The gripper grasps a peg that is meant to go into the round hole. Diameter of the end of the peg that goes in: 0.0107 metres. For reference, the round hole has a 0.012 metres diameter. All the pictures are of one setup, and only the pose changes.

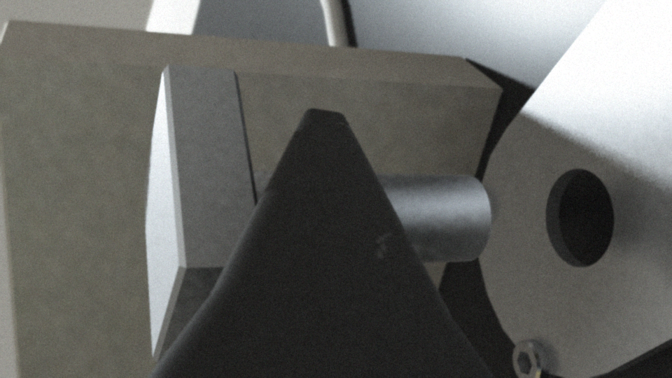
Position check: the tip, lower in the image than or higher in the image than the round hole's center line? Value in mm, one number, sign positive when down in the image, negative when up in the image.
-0.2
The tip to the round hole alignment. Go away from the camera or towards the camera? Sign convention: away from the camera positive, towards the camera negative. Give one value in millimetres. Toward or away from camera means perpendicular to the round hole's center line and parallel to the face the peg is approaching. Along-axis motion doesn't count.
-5.8
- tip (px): [472, 217]
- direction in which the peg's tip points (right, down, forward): [0.93, 0.01, 0.37]

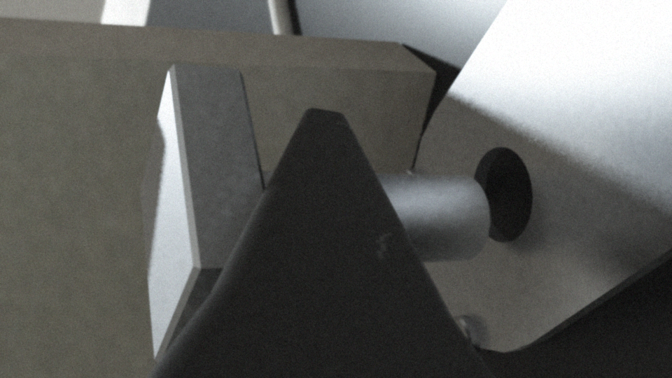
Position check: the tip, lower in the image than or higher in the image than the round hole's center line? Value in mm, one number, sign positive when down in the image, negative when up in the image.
2.7
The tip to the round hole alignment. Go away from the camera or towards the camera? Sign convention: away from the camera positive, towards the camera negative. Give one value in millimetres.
-2.1
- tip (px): [469, 218]
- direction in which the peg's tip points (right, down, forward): [0.91, 0.01, 0.42]

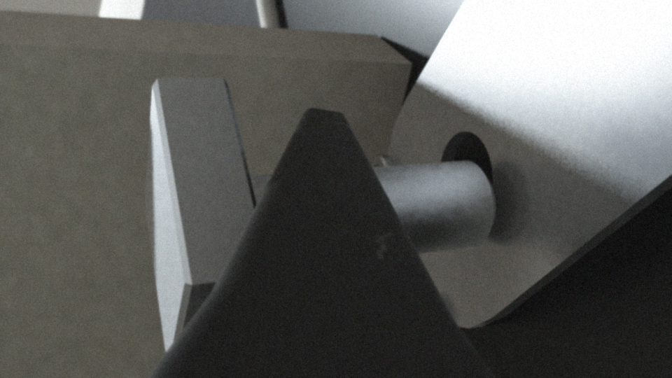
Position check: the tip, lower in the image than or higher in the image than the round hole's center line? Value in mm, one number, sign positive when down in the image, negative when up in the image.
3.3
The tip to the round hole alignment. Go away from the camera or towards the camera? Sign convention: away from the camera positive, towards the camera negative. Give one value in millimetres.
4.1
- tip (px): [475, 203]
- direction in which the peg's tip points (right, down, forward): [0.93, -0.08, 0.37]

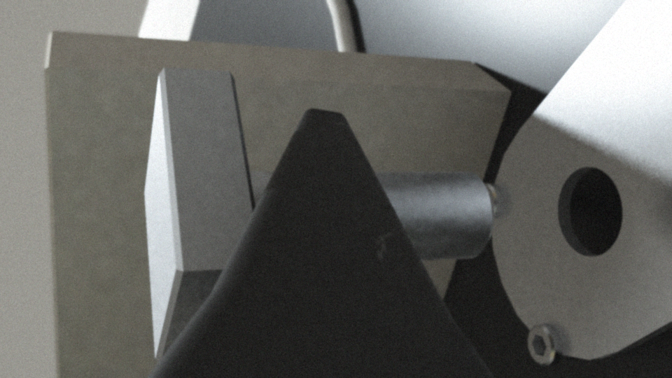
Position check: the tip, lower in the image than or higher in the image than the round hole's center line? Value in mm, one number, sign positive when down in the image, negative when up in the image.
0.0
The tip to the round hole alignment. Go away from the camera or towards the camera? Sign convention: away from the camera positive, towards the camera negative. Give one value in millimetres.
0.0
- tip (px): [474, 214]
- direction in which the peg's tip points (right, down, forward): [0.93, -0.01, 0.36]

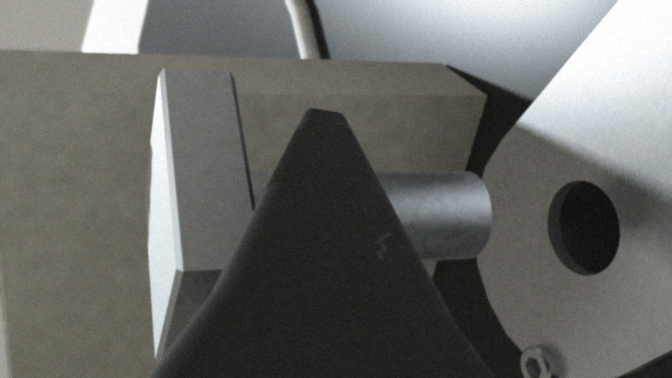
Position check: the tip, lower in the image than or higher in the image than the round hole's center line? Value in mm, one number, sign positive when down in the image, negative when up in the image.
-2.9
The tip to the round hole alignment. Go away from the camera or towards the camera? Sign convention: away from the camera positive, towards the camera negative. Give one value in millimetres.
-4.1
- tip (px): [474, 214]
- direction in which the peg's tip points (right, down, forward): [0.93, -0.01, 0.36]

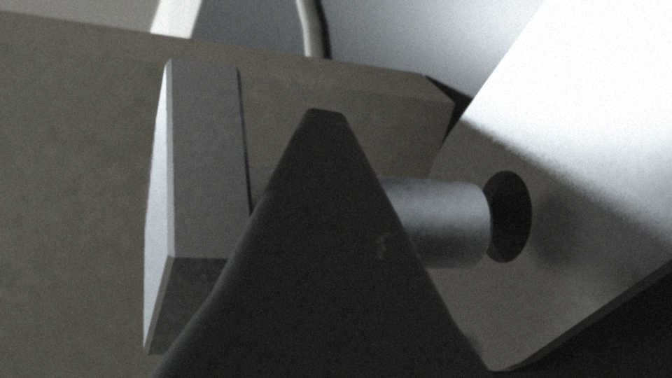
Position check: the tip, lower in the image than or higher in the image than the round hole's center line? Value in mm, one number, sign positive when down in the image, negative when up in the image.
1.4
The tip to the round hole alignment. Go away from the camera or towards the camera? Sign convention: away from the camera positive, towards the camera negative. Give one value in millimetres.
2.0
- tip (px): [472, 225]
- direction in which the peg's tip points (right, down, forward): [0.94, 0.06, 0.35]

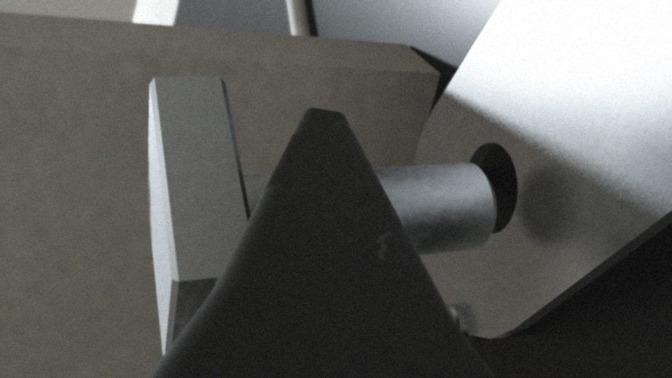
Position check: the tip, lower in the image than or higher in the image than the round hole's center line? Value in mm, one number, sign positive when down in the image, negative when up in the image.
2.2
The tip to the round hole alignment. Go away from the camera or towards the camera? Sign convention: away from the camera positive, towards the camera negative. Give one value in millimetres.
4.2
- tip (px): [477, 205]
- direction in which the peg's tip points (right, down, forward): [0.94, -0.06, 0.33]

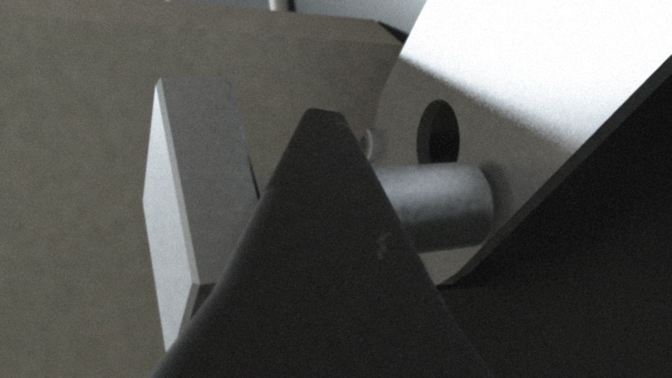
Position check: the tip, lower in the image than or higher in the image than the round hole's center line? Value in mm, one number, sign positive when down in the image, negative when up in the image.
8.0
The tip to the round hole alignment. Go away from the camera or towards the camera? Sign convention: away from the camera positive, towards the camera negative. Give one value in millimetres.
10.0
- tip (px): [473, 203]
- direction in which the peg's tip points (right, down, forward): [0.92, -0.07, 0.39]
